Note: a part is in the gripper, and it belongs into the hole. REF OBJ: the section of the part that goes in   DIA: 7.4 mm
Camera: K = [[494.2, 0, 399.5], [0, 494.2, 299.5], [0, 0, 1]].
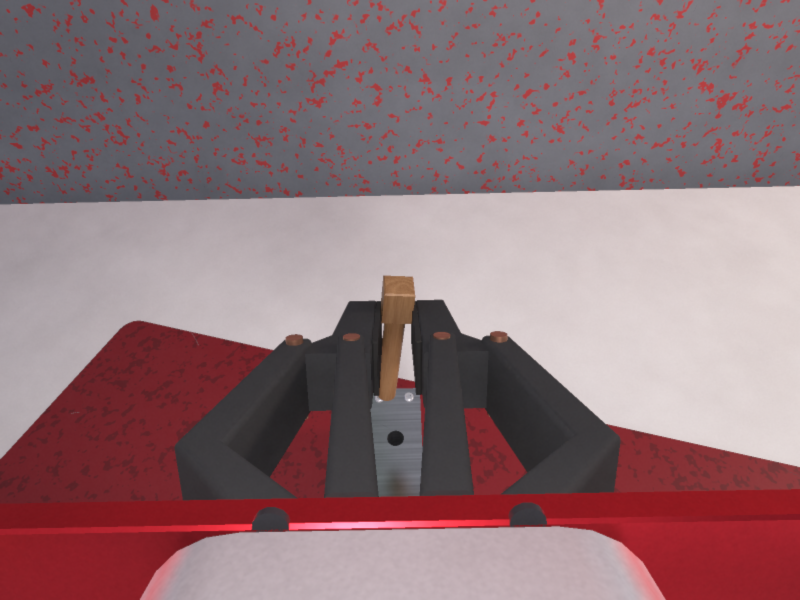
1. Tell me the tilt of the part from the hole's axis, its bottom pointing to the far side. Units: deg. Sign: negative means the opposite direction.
-2.6
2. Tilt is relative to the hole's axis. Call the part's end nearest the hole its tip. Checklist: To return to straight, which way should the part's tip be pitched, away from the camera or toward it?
The tip should be pitched 2.6° away from the camera.
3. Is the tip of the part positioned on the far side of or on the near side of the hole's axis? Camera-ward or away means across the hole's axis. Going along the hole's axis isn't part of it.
near side
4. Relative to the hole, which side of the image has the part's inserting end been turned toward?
Left
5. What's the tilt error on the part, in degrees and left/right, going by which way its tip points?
7.9° left
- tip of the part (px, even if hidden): (386, 394)
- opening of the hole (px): (395, 438)
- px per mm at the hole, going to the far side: 2.0
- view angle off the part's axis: 37.6 degrees
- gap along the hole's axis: 38 mm
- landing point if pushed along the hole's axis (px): (391, 441)
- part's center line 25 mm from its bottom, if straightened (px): (382, 355)
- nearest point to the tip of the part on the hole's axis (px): (391, 391)
